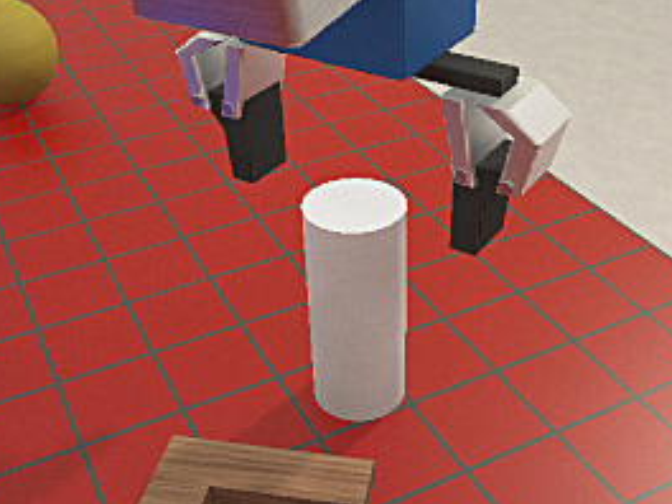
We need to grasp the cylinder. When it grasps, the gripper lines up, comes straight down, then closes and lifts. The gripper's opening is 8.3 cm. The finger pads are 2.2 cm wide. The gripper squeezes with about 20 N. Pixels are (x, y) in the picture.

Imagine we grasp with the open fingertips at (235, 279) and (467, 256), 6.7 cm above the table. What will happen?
It's held firmly, and lifts cleanly.
